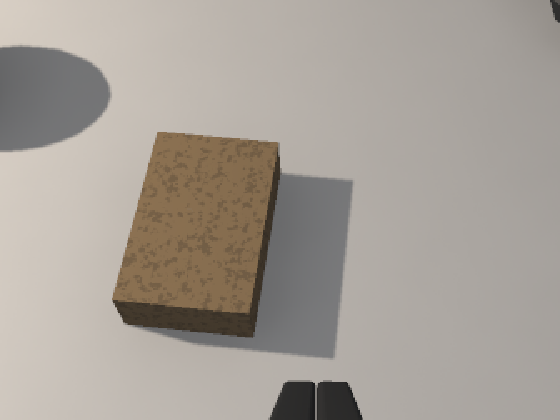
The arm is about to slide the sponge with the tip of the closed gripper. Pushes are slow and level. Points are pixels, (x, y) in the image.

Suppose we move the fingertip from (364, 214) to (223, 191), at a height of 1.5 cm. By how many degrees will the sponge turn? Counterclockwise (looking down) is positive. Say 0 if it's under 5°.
17

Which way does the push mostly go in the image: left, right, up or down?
left
